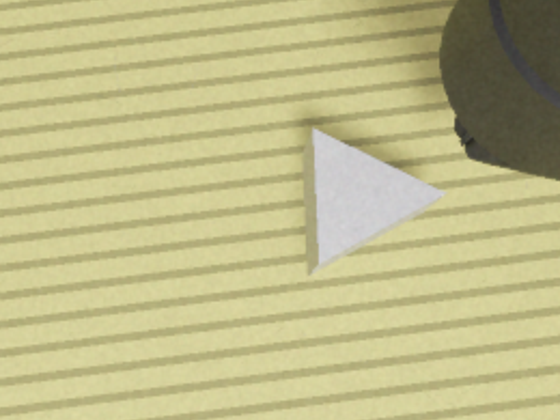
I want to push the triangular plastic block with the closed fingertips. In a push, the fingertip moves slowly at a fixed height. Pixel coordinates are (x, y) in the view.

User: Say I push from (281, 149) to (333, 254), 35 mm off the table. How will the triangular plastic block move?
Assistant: It slides, and turns counterclockwise by about 20° (seen from above).

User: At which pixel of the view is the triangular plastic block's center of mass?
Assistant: (351, 204)
